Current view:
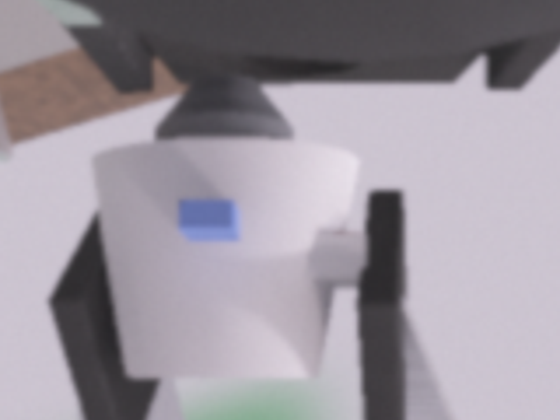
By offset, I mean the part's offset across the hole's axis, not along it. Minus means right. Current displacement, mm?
7.6 mm
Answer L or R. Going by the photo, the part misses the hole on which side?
L
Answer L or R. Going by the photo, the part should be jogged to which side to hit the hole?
R
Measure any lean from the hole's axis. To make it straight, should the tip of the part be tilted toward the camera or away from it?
The tip should be tilted 8° toward the camera.
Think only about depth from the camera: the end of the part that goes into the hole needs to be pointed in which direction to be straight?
Toward the camera
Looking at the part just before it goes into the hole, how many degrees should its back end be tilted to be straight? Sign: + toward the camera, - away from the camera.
-8°
